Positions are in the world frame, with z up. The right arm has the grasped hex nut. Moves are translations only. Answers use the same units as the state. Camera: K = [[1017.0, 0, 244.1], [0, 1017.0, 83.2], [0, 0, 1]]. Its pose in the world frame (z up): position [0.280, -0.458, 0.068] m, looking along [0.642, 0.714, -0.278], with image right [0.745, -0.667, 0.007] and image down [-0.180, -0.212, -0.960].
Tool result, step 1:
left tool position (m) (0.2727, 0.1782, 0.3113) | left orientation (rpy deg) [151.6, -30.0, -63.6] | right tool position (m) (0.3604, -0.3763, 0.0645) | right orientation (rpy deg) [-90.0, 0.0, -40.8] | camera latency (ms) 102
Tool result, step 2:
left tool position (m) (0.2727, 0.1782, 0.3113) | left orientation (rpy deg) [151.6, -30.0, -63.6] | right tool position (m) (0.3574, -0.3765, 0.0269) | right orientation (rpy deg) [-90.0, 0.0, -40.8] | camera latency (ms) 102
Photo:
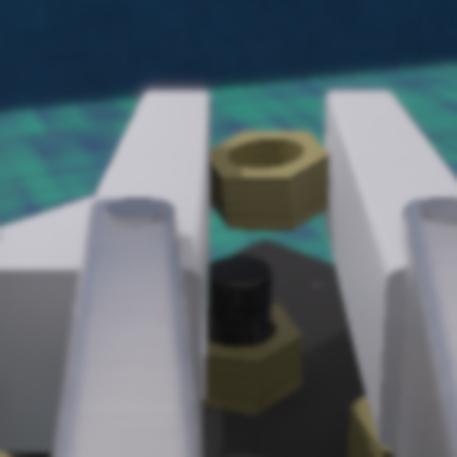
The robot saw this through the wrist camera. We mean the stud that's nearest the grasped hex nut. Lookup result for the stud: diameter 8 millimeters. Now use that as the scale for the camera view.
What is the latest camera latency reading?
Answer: 102 ms
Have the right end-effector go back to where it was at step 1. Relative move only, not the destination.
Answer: (0.0030, 0.0002, 0.0376)
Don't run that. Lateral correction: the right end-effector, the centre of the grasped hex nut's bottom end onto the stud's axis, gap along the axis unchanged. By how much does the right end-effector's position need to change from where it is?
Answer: (-0.0065, -0.0017, 0.0000)
